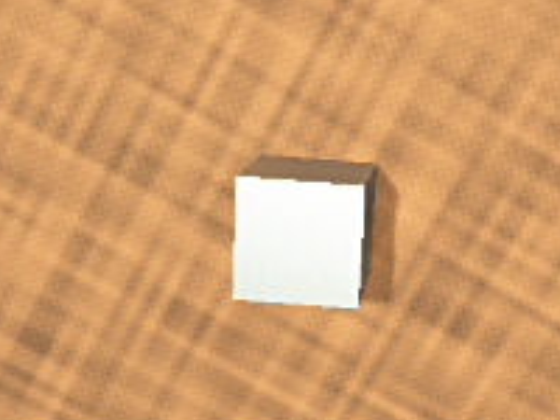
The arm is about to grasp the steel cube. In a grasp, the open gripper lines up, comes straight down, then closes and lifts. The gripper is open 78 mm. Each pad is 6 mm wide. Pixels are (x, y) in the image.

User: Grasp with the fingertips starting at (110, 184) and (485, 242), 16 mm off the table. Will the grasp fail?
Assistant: No
